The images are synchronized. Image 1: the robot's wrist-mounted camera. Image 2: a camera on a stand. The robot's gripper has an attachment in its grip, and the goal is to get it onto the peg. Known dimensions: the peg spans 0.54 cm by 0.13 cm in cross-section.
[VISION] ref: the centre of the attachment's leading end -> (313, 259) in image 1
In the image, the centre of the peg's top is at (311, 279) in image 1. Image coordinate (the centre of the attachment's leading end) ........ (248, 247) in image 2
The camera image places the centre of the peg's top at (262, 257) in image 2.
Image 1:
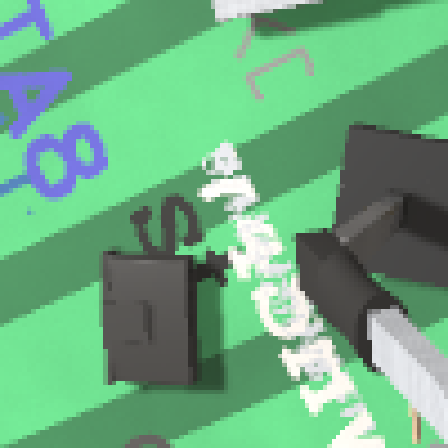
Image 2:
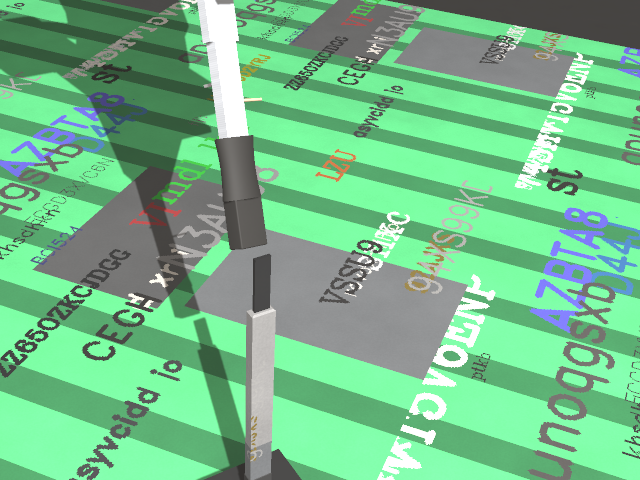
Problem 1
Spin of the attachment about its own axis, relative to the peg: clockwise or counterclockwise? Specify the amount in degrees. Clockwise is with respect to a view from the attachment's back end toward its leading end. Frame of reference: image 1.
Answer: Counterclockwise, 14°

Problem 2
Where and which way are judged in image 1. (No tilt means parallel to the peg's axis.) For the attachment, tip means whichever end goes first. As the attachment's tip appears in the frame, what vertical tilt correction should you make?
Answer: Tip tilted down

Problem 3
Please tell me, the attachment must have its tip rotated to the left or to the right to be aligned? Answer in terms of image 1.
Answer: To the right.

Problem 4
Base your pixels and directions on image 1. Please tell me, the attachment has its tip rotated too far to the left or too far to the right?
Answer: Too far to the left.

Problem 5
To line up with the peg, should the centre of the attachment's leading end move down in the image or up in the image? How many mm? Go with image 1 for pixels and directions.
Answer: Down, 4.1 mm

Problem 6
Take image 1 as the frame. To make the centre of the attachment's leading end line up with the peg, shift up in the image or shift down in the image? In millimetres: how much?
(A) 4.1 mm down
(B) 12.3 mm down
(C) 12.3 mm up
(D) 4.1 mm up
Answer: A
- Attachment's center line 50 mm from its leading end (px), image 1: (433, 386)
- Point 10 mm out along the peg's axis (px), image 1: (299, 289)
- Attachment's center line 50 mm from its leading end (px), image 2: (225, 74)
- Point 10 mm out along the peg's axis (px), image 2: (262, 229)
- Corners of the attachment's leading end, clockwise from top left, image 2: (229, 250), (255, 244), (268, 244), (242, 249)
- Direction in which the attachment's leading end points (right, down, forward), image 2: [0.13, 0.99, 0.09]
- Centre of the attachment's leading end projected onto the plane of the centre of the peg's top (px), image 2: (248, 260)
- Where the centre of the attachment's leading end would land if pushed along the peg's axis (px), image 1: (318, 254)

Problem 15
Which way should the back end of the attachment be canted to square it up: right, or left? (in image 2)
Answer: It should be canted right.

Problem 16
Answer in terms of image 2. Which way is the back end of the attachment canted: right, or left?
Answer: It's canted left.
